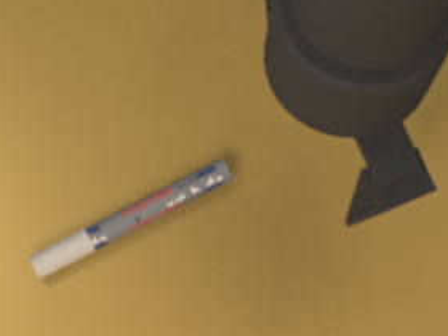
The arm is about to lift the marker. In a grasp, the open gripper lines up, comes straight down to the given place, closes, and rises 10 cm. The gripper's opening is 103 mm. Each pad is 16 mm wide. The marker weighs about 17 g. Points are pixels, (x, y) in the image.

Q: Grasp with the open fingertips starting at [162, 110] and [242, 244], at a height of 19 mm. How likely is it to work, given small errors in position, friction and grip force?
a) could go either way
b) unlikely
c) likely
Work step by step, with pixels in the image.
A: Way in: clear.
Between the pads: nothing. They close 3 mm short of it.
Answer: b
